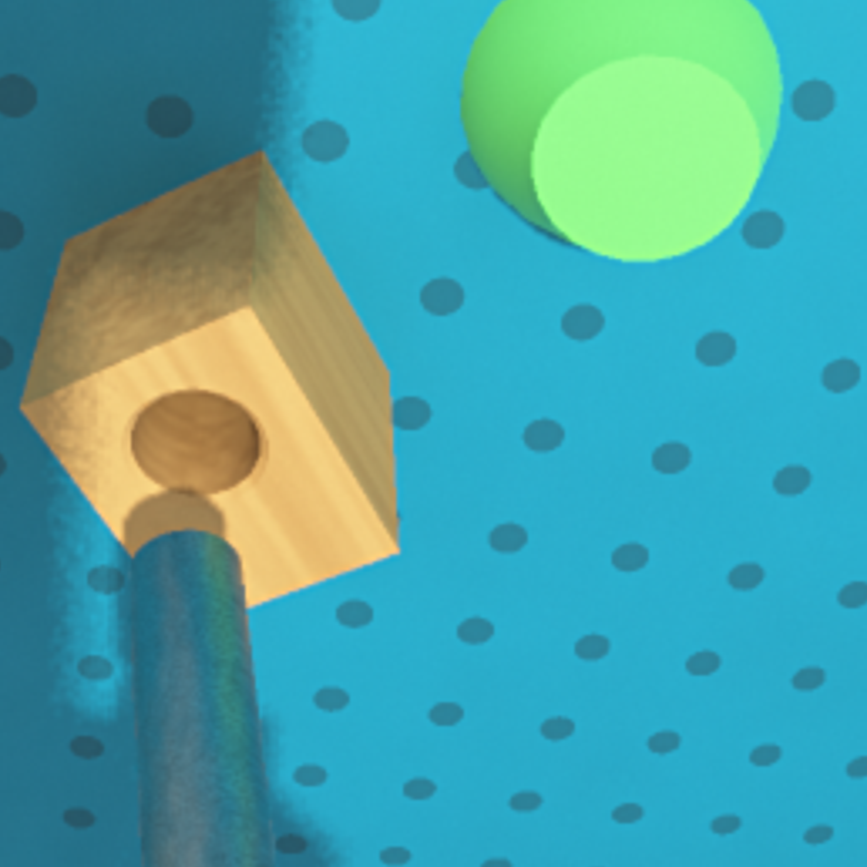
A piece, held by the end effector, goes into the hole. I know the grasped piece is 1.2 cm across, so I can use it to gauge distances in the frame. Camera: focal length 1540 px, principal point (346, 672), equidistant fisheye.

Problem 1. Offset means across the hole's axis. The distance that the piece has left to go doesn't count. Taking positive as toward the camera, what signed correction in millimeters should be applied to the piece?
+0.9 mm
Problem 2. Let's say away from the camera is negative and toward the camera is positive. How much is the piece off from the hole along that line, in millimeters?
-0.9 mm
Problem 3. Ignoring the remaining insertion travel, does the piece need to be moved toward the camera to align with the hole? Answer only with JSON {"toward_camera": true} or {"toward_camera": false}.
{"toward_camera": true}
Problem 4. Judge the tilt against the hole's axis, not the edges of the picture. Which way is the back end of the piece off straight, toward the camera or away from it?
Away from the camera, by 3°.
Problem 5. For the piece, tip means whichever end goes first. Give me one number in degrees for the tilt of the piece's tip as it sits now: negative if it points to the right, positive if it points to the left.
+7°
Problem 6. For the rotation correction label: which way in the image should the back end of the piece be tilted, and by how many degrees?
Left, 7°
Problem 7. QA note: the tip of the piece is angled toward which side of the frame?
Left
